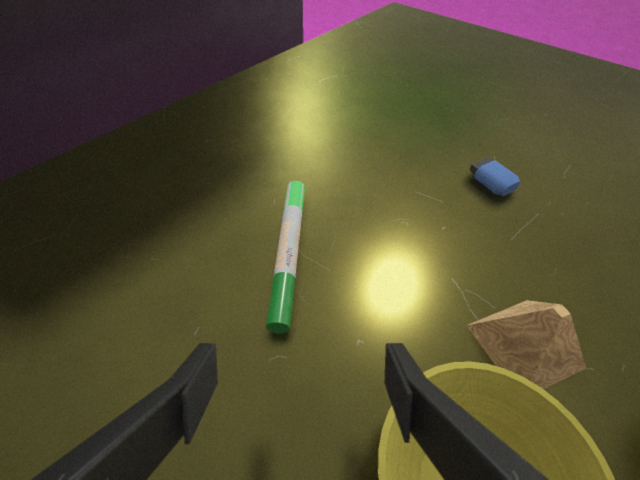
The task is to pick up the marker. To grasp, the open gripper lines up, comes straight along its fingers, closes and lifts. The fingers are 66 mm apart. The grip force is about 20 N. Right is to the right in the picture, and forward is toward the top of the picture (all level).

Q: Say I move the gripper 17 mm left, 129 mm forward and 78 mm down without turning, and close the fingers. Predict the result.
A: It's held firmly, and lifts cleanly.

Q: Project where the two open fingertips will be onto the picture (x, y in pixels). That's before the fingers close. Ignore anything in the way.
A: [246, 239] and [329, 239]

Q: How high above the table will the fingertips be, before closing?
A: 13 mm

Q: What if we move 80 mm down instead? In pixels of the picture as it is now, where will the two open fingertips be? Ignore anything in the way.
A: [246, 417] and [363, 416]

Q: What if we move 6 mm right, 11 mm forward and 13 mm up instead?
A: [230, 323] and [401, 322]

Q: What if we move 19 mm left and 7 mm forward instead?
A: [172, 346] and [335, 346]

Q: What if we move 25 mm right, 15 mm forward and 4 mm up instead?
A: [282, 323] and [441, 323]
